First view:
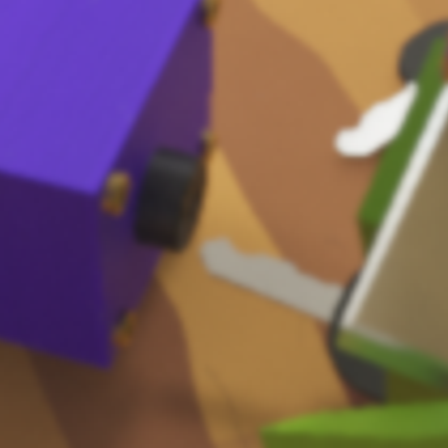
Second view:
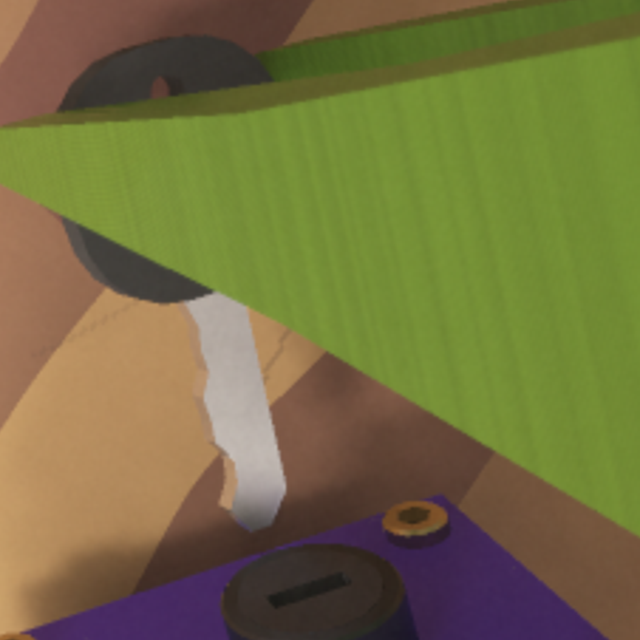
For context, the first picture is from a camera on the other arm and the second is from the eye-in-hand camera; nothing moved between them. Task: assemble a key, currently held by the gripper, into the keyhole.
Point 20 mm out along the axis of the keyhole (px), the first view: (308, 234)
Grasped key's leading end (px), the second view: (256, 525)
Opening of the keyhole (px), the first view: (194, 206)

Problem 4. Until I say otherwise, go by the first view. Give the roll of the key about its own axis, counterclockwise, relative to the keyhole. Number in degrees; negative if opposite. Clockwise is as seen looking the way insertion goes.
16
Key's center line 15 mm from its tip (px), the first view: (282, 281)
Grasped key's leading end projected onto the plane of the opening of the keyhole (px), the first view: (194, 247)
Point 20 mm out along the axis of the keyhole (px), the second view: (257, 405)
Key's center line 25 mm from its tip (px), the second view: (204, 293)
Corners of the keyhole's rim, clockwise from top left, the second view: (265, 597), (342, 571), (353, 583), (274, 609)
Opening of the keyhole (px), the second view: (309, 590)

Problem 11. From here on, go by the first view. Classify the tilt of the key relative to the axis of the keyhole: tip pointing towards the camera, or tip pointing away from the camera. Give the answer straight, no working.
Towards

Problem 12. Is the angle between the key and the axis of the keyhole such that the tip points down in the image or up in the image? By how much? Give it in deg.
8° up

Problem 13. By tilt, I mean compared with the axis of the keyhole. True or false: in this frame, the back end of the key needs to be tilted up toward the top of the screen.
True
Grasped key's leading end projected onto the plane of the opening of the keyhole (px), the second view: (260, 538)
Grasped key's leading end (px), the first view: (203, 249)

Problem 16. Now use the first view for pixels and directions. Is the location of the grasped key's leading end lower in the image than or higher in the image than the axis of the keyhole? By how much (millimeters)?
7 mm lower

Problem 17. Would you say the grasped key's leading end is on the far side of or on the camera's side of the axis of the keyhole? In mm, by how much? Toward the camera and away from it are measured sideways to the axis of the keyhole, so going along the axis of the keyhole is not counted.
9 mm to the far side
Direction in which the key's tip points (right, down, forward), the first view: [-0.91, -0.39, 0.15]
